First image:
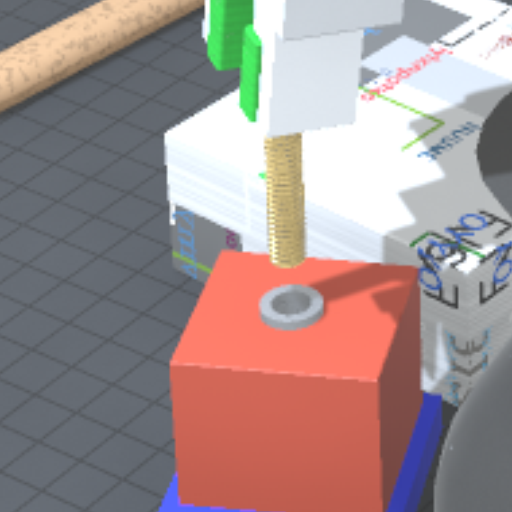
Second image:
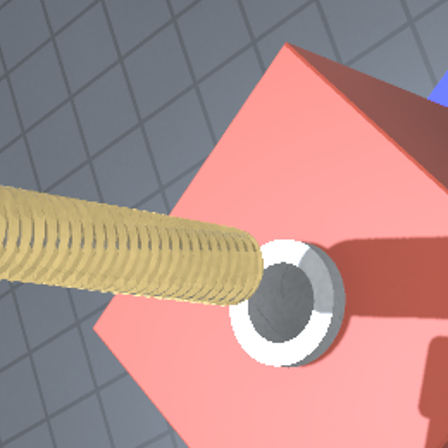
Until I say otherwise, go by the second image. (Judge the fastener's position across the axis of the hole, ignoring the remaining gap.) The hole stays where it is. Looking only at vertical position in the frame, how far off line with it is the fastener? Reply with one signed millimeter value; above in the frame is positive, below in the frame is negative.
+2.8 mm

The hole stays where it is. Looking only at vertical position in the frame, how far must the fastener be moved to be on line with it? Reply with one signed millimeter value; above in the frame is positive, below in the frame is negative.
-2.8 mm
